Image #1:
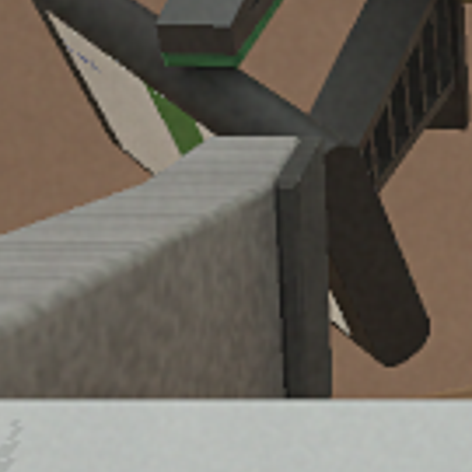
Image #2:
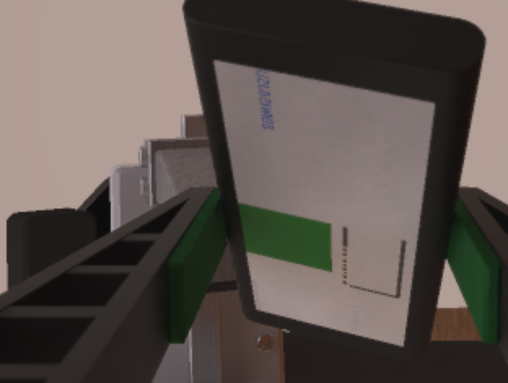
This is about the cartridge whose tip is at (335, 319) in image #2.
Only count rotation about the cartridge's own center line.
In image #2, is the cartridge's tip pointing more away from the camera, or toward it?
Away
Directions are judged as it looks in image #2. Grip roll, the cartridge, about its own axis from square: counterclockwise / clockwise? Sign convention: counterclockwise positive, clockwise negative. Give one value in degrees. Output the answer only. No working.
-15
